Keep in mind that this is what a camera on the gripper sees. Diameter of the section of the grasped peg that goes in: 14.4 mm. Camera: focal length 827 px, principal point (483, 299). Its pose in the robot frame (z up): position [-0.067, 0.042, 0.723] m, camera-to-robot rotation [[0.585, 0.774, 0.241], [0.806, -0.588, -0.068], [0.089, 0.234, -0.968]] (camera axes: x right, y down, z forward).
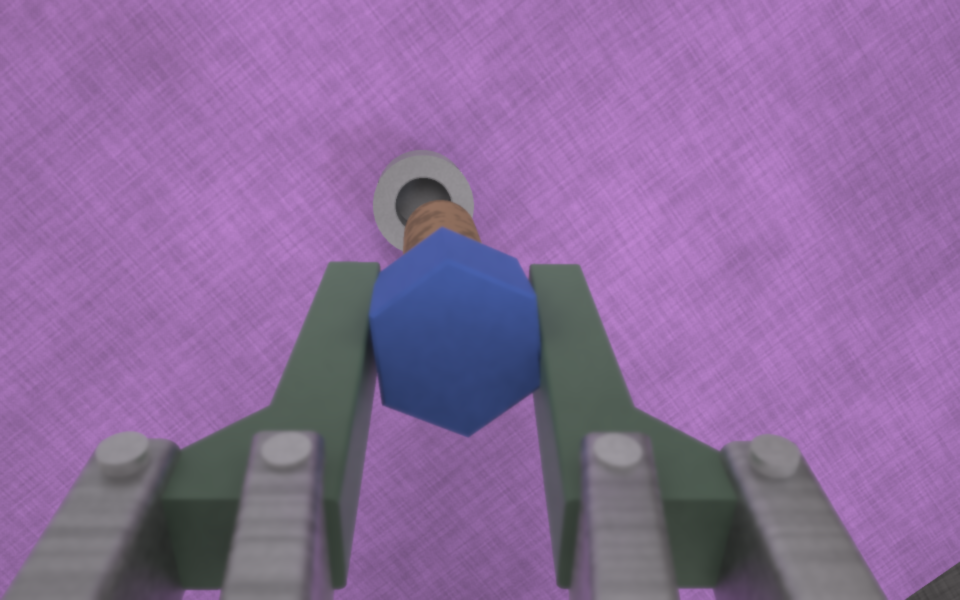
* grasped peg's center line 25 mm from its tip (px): (444, 263)
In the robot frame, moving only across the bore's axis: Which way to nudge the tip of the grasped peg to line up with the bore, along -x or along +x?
+x
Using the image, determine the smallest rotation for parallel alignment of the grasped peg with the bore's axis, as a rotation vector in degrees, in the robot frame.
[-2, -2, 0]
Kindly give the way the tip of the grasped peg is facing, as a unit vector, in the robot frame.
[-0.03, 0.03, -1.00]
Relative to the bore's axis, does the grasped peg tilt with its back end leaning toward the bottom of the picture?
yes
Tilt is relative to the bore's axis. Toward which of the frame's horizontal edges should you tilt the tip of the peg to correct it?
Toward the bottom edge
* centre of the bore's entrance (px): (423, 206)
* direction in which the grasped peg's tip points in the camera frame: [-0.08, -0.28, 0.96]
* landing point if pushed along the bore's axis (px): (429, 190)
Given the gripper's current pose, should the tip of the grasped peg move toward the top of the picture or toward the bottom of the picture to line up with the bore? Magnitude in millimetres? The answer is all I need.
down, 4.5 mm
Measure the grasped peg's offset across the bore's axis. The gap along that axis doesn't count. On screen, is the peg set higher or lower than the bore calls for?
higher
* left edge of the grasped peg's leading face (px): (414, 234)
